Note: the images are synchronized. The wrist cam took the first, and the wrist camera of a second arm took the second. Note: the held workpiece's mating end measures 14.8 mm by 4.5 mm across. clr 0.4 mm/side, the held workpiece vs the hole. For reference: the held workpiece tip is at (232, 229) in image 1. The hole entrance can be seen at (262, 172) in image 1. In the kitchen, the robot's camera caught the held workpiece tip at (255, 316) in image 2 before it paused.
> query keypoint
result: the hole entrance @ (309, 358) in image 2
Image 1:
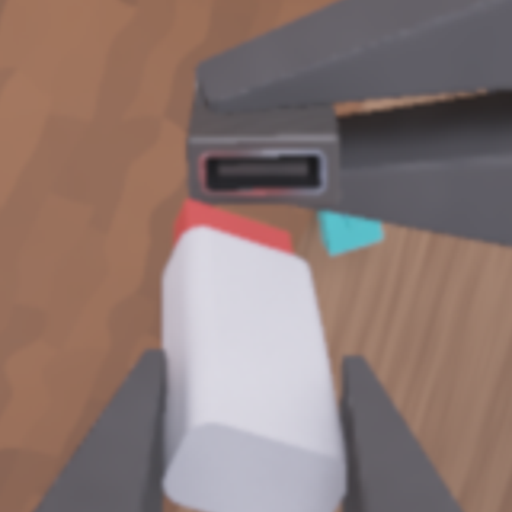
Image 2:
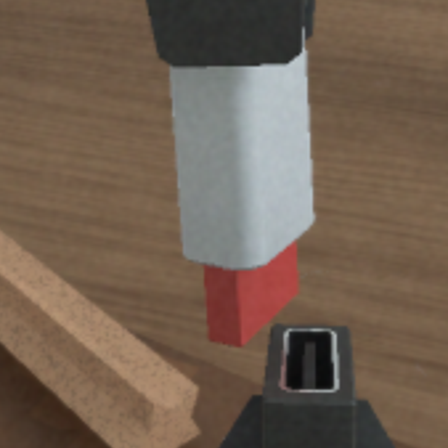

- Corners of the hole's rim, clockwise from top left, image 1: (203, 155), (321, 153), (322, 190), (205, 191)
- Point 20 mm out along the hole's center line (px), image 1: (261, 256)
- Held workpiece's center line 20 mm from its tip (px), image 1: (242, 330)
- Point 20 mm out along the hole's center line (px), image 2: (312, 186)
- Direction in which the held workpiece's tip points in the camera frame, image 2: [0.05, 0.99, 0.16]
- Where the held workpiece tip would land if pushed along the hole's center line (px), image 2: (255, 341)
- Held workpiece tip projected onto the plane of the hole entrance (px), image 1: (232, 217)
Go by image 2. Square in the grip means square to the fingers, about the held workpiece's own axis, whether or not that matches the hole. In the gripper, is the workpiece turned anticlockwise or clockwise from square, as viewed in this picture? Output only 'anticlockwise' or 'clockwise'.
clockwise
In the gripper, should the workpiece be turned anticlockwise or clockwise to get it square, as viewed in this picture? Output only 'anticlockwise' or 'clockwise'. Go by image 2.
anticlockwise
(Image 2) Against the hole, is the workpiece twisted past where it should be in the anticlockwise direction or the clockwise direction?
clockwise
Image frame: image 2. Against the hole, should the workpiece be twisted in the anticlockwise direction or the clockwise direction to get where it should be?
anticlockwise
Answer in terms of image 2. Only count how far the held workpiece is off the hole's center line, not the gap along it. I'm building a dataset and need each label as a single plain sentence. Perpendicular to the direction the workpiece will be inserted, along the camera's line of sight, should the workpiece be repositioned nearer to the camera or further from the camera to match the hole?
It should be repositioned nearer to the camera.
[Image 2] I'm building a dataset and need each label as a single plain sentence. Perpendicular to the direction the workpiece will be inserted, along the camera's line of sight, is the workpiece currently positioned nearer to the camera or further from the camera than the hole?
It is positioned further from the camera.
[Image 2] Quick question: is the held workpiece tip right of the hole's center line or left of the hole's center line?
Left
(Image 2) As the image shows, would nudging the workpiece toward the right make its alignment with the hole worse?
No
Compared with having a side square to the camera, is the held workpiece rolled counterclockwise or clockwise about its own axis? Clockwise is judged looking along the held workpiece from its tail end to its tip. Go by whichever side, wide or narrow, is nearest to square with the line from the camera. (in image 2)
Clockwise
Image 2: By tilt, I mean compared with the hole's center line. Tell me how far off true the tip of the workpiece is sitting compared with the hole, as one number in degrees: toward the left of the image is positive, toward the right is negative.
-4°
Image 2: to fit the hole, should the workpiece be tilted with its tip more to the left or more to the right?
left
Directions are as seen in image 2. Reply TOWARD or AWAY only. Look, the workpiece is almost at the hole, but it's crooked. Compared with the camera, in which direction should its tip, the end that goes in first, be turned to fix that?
TOWARD
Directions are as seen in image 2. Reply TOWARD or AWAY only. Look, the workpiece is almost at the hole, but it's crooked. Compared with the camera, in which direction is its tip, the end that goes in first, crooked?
AWAY
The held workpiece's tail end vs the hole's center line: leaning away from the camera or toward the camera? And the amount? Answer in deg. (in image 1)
3° away
